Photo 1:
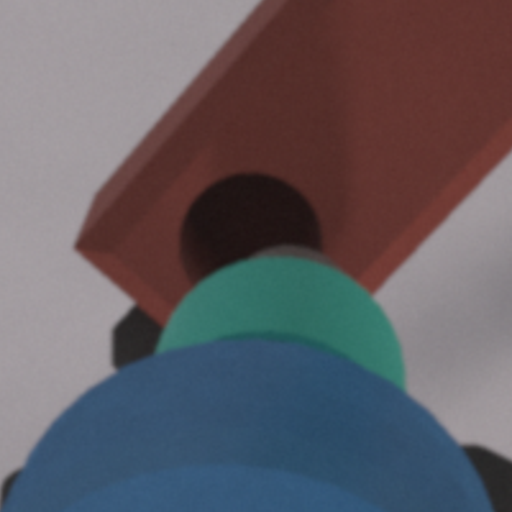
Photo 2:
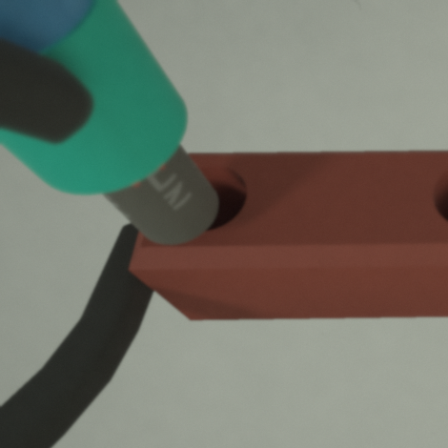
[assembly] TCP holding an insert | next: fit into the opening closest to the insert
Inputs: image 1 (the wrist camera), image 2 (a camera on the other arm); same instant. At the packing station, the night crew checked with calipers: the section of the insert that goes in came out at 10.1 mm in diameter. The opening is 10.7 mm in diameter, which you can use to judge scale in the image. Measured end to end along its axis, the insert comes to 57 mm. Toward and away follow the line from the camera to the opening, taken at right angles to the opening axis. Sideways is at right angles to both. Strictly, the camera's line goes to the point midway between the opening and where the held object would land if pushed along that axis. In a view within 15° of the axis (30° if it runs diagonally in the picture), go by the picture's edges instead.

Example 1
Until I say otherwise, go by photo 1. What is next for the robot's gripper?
Tilt the insert's tail end 3° right, pivoting on its tip. Shift the insert 2.8 mm left and 4.0 mm to the near side. Then slide it straight in.
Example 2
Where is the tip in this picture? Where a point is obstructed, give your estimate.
(290, 313)
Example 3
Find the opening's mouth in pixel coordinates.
(251, 245)
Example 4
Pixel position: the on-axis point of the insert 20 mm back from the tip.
(276, 406)
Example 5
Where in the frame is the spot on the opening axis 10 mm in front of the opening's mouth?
(250, 282)
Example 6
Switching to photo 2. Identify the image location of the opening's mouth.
(207, 197)
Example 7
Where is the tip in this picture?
(180, 212)
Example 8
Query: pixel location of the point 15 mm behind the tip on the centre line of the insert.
(111, 133)
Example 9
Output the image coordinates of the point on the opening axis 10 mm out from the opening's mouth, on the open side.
(173, 153)
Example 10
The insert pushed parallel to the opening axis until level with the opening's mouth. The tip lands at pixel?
(193, 228)
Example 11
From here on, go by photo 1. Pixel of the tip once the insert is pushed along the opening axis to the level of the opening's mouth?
(289, 298)
